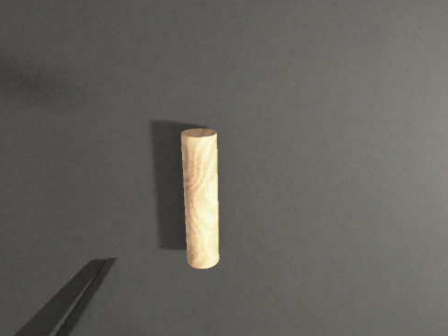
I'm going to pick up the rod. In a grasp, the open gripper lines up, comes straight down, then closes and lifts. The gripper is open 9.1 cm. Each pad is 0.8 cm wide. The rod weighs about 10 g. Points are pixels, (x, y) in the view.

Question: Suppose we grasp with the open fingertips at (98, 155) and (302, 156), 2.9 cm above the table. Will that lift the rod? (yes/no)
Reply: no
